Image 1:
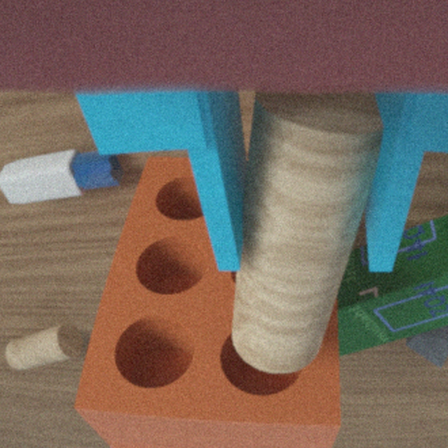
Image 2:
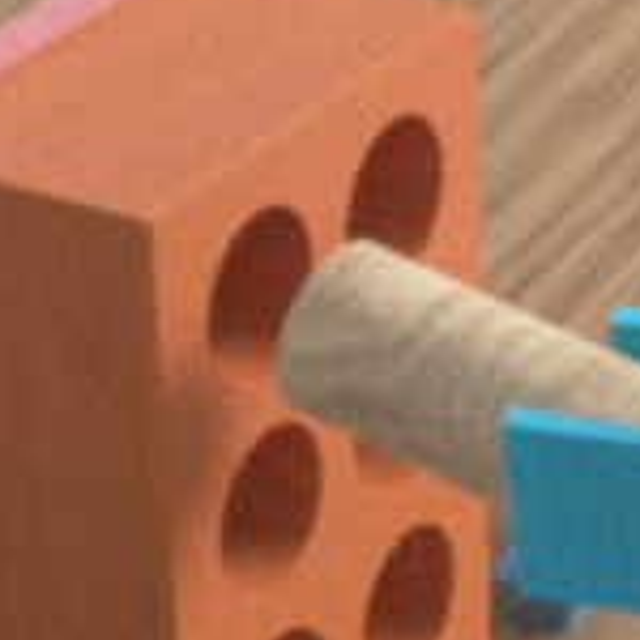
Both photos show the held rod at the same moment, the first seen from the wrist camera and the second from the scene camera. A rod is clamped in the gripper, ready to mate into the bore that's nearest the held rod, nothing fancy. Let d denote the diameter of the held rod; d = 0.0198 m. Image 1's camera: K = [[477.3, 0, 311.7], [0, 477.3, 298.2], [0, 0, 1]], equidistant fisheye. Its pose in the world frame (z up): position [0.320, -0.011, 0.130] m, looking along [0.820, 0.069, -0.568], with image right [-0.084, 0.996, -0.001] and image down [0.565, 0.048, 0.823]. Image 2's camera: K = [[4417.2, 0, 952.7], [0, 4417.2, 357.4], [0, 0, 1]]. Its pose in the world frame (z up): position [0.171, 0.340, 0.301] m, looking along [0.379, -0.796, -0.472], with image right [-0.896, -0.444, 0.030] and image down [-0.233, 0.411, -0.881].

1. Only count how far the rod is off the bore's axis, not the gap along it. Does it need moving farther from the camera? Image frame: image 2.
Yes.
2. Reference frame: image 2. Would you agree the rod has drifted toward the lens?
Yes
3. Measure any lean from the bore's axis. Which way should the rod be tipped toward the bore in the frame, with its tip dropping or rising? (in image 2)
dropping
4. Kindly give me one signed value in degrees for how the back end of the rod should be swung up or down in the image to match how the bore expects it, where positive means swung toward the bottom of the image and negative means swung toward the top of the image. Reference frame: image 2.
-8°
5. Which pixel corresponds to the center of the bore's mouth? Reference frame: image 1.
[262, 356]
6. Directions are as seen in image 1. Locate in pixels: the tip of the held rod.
[276, 335]
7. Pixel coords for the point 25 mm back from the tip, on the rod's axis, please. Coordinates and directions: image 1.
[292, 254]
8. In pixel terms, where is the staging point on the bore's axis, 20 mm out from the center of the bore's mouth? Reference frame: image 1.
[261, 312]
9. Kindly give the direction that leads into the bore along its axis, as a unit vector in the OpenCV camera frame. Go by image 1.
[-0.08, 0.57, 0.82]
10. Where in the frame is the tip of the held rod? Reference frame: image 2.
[334, 327]
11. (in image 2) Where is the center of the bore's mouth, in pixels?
[261, 295]
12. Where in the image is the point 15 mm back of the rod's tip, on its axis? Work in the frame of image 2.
[445, 378]
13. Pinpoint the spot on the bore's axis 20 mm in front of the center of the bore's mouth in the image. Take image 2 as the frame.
[416, 337]
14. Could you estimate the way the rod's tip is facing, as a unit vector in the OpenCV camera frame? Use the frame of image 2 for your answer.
[-0.84, -0.37, 0.39]
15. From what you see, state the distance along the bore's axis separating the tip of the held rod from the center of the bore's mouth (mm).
12 mm
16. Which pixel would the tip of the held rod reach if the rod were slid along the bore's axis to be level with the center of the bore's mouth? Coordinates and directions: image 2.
[243, 302]
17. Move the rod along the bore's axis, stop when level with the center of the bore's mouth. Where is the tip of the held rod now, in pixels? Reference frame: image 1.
[275, 359]
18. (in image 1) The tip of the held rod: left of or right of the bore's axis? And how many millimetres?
right, 3 mm
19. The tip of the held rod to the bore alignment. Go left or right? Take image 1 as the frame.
left
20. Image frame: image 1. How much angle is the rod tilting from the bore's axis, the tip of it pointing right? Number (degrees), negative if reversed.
-5
